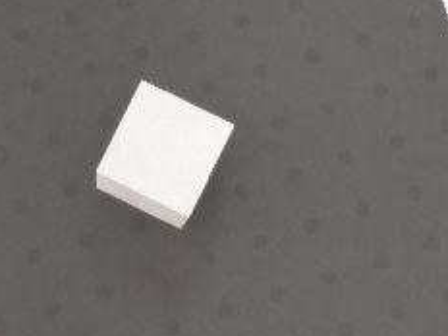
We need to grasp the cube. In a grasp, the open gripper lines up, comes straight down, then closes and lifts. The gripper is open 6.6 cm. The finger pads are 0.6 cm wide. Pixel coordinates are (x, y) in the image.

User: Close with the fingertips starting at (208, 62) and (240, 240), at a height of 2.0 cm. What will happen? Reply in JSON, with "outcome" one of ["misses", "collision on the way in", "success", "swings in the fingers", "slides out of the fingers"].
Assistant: {"outcome": "slides out of the fingers"}
